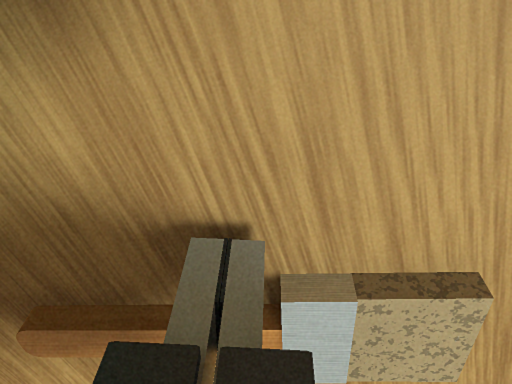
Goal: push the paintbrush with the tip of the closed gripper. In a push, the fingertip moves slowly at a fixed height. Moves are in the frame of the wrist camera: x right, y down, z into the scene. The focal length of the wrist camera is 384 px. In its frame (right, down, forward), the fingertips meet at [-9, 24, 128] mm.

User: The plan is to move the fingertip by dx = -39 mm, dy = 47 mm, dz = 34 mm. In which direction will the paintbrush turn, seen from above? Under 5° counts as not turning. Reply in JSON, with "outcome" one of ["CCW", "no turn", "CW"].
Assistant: {"outcome": "CCW"}

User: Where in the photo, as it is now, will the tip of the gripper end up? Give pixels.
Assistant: [142, 359]

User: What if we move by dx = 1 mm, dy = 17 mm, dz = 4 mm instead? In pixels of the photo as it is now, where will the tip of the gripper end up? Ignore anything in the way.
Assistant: [231, 311]

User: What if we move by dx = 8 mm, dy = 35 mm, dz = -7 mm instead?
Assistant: [251, 378]

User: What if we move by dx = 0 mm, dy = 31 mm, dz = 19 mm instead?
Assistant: [232, 336]

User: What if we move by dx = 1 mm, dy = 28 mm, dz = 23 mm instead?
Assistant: [234, 324]
